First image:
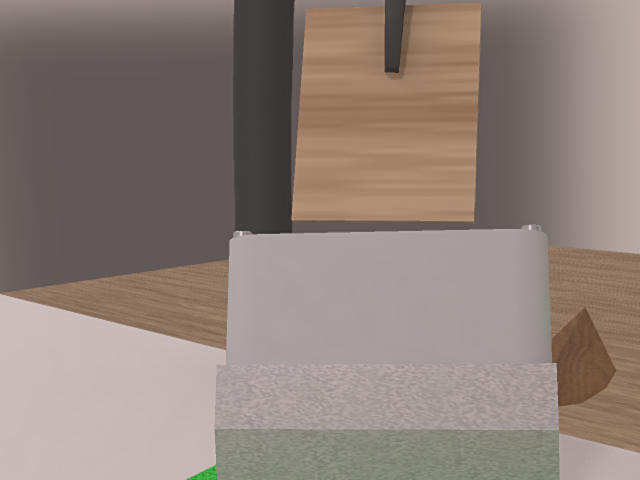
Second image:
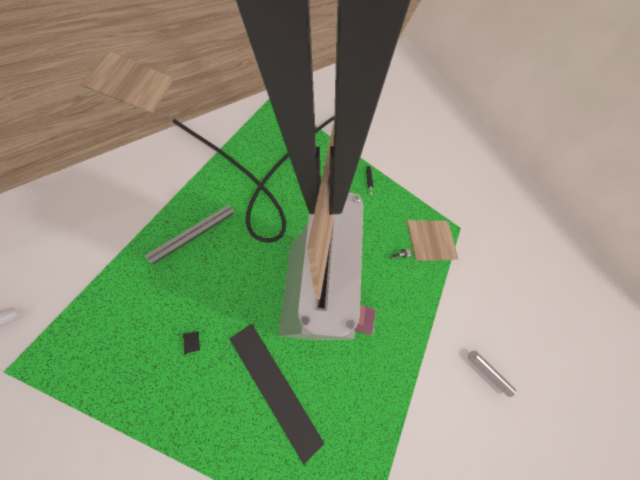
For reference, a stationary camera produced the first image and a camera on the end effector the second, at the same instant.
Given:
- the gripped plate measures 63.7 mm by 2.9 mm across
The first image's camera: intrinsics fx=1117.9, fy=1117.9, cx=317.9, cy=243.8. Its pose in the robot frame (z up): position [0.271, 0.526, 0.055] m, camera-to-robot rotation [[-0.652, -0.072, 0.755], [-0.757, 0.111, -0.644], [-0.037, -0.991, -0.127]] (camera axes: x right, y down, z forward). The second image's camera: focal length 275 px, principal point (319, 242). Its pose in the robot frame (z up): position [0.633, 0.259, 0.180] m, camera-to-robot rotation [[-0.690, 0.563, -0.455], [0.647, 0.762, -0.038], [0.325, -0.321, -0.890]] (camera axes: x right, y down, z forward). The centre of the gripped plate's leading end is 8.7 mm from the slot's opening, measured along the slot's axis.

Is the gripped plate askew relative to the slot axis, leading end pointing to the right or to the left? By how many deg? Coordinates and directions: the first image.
2.9° left
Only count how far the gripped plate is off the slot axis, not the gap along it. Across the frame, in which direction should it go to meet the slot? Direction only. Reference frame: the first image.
left
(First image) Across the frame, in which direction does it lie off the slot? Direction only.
right
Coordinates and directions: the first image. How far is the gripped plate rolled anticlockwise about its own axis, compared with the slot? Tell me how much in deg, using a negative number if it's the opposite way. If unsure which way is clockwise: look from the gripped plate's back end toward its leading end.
-4.8
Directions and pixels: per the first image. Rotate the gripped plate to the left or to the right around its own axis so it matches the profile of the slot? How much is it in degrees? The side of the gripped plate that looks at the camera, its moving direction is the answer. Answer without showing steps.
4.8° right
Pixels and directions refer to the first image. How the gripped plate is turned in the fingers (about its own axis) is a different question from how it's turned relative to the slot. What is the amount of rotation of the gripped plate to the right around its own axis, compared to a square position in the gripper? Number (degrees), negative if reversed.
-9.8
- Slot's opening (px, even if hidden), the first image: (373, 246)
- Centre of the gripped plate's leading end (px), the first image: (381, 222)
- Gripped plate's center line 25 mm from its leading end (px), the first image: (385, 153)
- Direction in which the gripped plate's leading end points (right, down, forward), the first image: [-0.06, 0.97, -0.22]
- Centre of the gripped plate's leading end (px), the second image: (325, 253)
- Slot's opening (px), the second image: (325, 261)
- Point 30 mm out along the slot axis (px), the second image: (324, 246)
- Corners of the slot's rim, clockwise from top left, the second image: (325, 219), (331, 220), (324, 308), (317, 307)
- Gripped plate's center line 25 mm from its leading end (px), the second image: (325, 237)
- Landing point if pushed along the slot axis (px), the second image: (325, 257)
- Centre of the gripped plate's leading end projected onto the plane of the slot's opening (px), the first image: (381, 246)
